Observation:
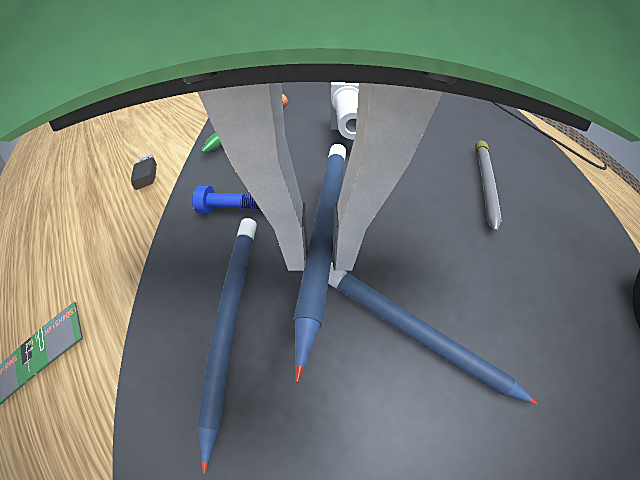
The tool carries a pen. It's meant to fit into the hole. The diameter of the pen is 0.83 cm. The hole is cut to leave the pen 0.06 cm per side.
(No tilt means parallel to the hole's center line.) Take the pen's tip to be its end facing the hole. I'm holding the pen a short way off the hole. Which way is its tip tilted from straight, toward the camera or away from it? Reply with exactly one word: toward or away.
away

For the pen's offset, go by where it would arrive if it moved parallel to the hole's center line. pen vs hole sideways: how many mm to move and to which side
10.7 mm, right

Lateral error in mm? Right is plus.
-10.7 mm

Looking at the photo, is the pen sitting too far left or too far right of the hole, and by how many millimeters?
Too far left, 10.7 mm

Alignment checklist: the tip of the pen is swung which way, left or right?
right
